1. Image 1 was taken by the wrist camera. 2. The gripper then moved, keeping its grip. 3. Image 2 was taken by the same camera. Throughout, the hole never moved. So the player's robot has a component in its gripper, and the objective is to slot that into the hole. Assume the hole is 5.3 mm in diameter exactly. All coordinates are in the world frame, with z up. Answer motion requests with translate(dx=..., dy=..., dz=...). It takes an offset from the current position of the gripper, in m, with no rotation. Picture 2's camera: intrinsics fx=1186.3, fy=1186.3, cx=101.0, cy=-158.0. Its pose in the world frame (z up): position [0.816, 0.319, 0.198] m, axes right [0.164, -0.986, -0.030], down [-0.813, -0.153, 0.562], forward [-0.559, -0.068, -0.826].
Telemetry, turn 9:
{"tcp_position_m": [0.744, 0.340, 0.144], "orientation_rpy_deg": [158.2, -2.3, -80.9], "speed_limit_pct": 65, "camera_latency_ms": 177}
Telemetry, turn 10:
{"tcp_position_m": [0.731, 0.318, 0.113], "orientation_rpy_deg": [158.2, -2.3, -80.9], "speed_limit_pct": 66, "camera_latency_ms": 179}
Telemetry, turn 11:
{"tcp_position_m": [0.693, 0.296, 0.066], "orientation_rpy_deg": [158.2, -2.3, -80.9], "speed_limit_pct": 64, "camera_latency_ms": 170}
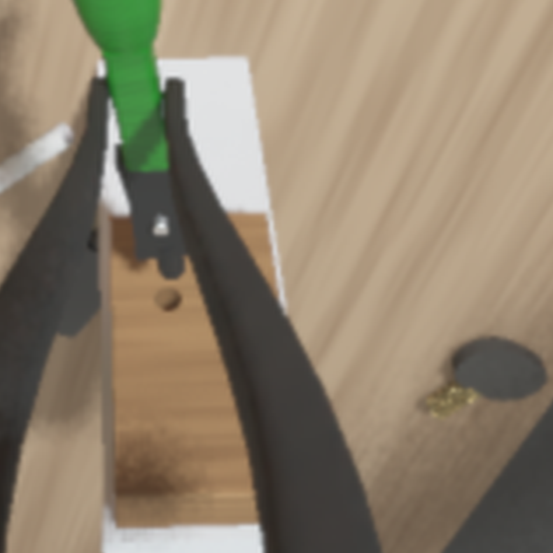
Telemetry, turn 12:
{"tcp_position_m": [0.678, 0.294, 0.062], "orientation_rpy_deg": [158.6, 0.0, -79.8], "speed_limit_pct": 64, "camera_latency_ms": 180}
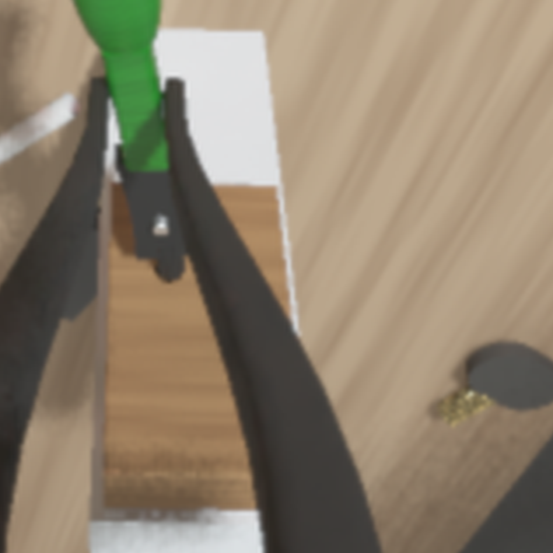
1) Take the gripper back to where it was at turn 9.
translate(dx=0.066, dy=0.046, dz=0.082)
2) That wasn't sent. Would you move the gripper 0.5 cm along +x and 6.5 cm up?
translate(dx=0.005, dy=0.000, dz=0.065)
